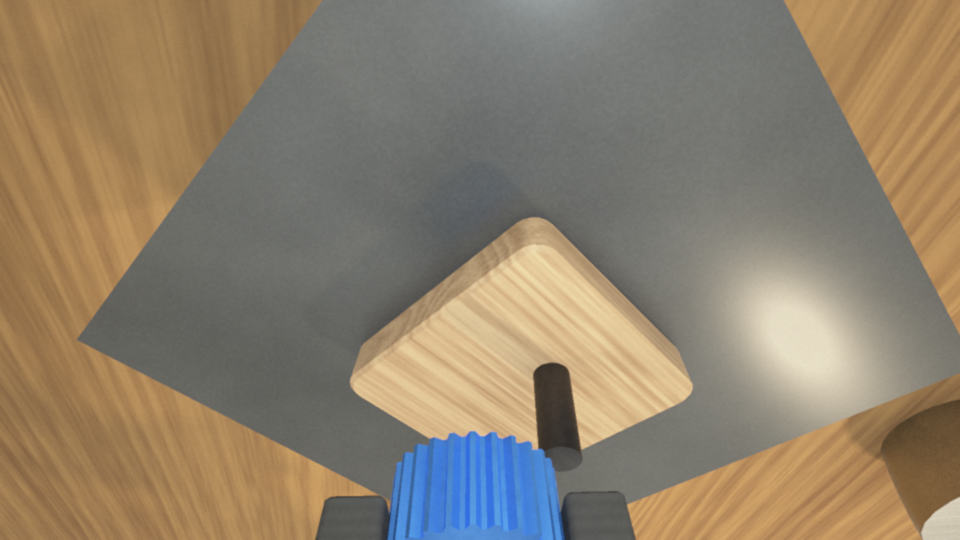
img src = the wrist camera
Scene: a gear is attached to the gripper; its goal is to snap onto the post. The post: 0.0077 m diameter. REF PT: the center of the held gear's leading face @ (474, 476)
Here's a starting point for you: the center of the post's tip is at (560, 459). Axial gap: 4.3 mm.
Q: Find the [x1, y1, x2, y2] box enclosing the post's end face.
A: [538, 447, 582, 471]

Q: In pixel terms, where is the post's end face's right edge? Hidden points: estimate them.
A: (582, 459)

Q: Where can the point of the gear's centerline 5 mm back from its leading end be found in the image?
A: (474, 506)

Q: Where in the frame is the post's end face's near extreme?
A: (561, 447)

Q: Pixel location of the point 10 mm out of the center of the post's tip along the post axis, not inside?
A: (566, 516)

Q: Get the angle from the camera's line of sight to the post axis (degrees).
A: 58 deg

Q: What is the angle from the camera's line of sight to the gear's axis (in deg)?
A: 62 deg

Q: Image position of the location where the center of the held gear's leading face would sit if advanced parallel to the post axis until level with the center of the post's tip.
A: (475, 454)

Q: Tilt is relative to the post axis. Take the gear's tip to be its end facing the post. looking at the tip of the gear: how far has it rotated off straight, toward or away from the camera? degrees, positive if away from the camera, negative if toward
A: -2°

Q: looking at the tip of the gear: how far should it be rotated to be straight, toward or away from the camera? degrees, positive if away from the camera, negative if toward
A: +2°

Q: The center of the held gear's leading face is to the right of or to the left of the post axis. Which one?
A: Left

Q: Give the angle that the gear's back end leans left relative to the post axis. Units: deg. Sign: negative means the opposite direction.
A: -3

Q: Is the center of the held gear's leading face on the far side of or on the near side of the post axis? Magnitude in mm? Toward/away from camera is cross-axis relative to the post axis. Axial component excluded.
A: Near side, 1.9 mm

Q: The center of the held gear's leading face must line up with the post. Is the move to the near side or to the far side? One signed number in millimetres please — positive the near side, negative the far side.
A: -1.9
